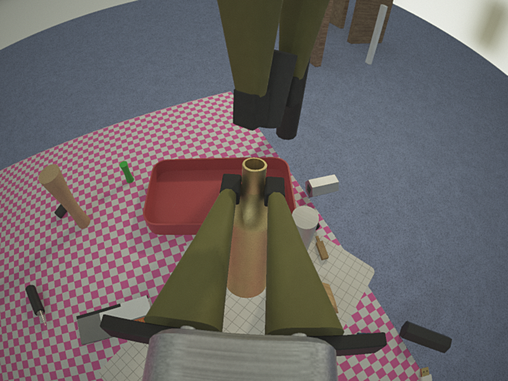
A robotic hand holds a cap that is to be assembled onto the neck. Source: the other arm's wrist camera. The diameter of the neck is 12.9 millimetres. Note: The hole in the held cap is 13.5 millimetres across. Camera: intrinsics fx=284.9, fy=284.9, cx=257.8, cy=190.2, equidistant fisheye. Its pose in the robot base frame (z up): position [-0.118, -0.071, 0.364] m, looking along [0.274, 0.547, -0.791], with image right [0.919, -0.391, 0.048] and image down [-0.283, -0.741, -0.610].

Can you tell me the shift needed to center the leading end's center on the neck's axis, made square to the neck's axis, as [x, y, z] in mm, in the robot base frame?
[3.7, 10.9, -2.5]

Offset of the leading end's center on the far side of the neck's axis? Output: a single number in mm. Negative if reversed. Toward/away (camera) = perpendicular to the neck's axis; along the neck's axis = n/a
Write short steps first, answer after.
Leading end at (261, 121), neck at (254, 164)
Gap along the axis ≈ 30.5 mm
Pushed straight on, it lands at (256, 177)
Its miss has a component of 13.5 px nearer to the camera
Scale that way ≈ 1.16 px/mm
Offset = 13.5 / 1.16 = 11.6 mm
Answer: -11.6

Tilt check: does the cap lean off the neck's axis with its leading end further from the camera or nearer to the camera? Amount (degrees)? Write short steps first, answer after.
Leading end at (261, 121)
30 mm back along its center line: (276, 52)
If it were straight, that would be at (267, 52)
The difference has a component of 2.1 px further from the camera
At about 0.51 px/mm, that's 2.1 / 0.51 = 4.1 mm
Its rear end leans asin(4.1 / 30) = 8° that way, so its leading end points nearer to the camera
Answer: nearer, 8°

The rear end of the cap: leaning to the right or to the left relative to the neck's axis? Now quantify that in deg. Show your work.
Leading end at (261, 121)
30 mm back along its center line: (276, 52)
If it were straight, that would be at (267, 52)
The difference has a component of 9.4 px to the right
At about 2.57 px/mm, that's 9.4 / 2.57 = 3.7 mm
Its rear end leans asin(3.7 / 30) = 7° that way, so its leading end points to the left
Answer: right, 7°

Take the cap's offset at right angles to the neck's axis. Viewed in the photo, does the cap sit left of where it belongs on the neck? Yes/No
No

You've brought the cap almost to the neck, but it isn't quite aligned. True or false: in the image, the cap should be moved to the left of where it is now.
True

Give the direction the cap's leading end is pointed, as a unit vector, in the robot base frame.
[-0.27, -0.26, -0.93]

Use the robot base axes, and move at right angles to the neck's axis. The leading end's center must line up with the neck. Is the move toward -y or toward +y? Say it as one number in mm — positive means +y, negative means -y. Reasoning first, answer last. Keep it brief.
Move to the right ≈ -1.4 mm, along [0.90, -0.44, -0.01]
Move further from the camera ≈ 11.7 mm, along [0.43, 0.88, -0.22]
y: -1.4 × -0.44 + 11.7 × 0.88 = 10.9 mm
Answer: +10.9

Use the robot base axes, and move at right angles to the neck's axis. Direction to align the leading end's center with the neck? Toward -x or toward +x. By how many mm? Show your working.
Move to the right ≈ -1.4 mm, along [0.90, -0.44, -0.01]
Move further from the camera ≈ 11.7 mm, along [0.43, 0.88, -0.22]
x: -1.4 × 0.9 + 11.7 × 0.43 = 3.8 mm
Answer: +x, 3.8 mm

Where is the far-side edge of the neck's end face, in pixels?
(255, 157)

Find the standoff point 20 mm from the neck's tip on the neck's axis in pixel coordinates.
(257, 130)

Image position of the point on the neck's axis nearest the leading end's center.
(258, 110)
